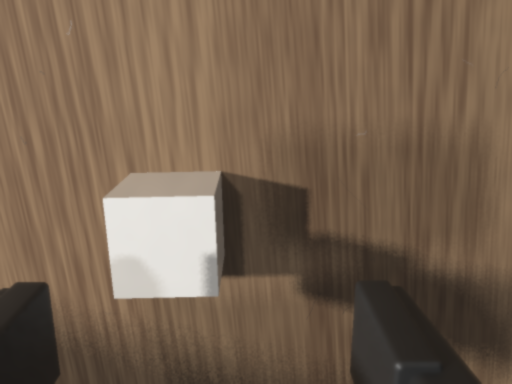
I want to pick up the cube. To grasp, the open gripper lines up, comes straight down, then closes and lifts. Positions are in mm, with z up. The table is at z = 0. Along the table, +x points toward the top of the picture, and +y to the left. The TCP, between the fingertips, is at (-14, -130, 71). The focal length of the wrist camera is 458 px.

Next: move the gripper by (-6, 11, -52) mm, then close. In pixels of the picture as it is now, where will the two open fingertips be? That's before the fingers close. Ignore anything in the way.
(90, 258) and (284, 257)

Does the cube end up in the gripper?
Yes
